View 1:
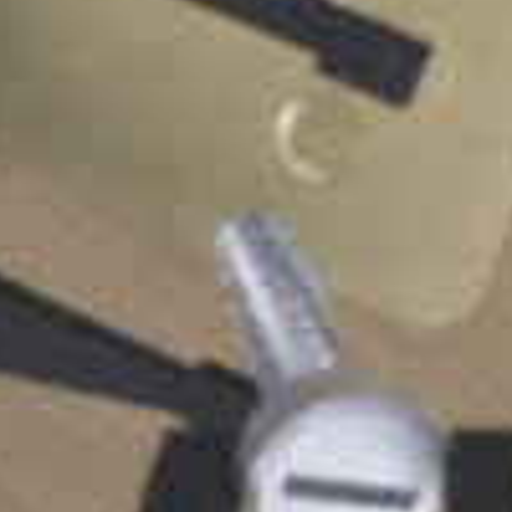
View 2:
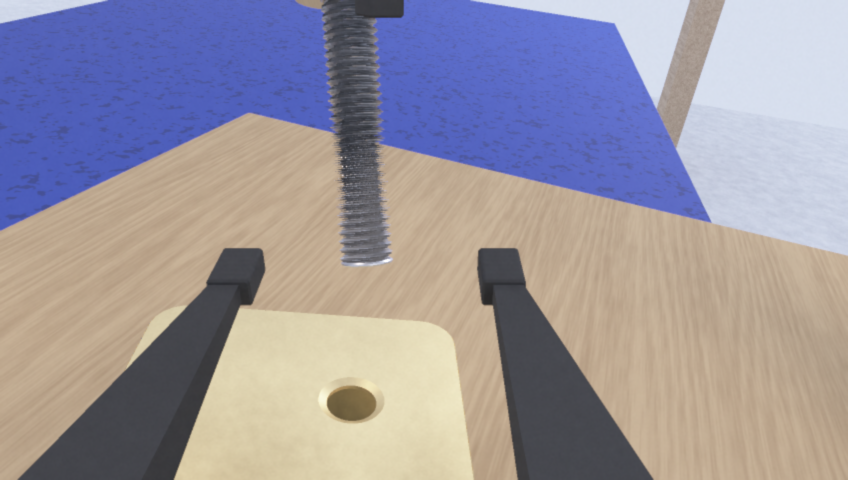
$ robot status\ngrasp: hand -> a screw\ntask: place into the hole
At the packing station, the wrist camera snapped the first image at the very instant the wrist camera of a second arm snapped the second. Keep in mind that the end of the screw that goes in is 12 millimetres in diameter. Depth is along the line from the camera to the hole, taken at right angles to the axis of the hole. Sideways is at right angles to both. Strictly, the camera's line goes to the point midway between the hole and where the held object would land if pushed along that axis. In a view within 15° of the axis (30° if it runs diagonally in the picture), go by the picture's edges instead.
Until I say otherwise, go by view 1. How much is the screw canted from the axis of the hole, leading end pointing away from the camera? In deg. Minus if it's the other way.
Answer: 15
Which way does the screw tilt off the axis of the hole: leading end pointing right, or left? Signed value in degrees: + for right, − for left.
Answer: -21
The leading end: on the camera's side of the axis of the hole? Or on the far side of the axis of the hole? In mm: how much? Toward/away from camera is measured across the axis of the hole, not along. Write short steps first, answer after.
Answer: View 1: leading end at (251, 243), hole at (323, 138)
View 2: leading end at (367, 263), hole at (351, 399)
Let g be the gap along the axis, d the offset away from view 1's camera, and s the offset to the right in view 1
s ≈ -0.8 mm
In view 1 it looks 18.7 mm out along the axis: 0.44 g + 0.9 d = 18.7
In view 2 it looks 29.5 mm out along the axis: 0.73 g - 0.14 d + 0.67 s = 29.5
Solving: g = 41.3 mm, d = 0.6 mm
Answer: Far side, 0.6 mm
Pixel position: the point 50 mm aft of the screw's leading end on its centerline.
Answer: (321, 418)
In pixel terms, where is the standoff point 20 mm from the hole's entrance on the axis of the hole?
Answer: (294, 184)
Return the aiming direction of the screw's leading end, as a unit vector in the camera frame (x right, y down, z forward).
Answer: [-0.29, -0.51, 0.81]
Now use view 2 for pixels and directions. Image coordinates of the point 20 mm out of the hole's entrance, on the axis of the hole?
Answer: (357, 337)
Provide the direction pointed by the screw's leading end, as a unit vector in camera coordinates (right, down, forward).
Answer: [0.06, 0.99, 0.10]
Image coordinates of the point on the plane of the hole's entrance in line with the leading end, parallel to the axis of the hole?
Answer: (353, 402)
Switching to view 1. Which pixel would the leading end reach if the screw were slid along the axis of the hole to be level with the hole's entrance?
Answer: (317, 139)
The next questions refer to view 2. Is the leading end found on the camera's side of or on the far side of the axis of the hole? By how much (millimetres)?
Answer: Camera's side, 0.9 mm
